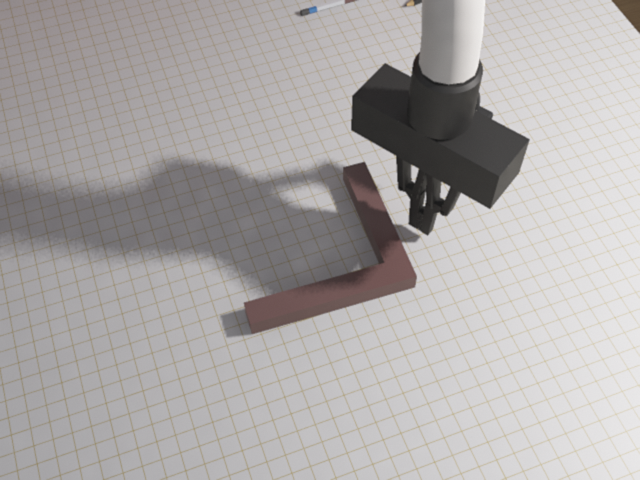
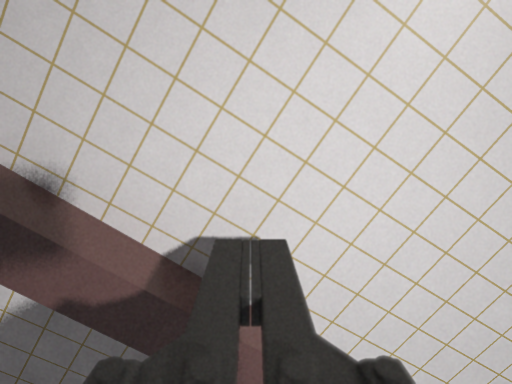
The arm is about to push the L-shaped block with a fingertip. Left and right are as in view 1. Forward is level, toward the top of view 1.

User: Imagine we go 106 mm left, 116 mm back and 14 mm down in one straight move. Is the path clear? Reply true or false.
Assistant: false
